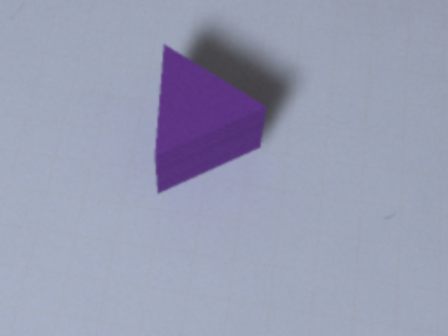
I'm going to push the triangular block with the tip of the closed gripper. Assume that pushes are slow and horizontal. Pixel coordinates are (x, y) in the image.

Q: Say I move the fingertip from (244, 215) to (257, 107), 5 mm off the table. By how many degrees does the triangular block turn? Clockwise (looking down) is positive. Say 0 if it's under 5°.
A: -46

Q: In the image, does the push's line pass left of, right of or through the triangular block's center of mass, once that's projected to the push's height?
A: Right of it

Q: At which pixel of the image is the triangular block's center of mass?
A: (194, 122)

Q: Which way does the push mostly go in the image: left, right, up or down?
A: up
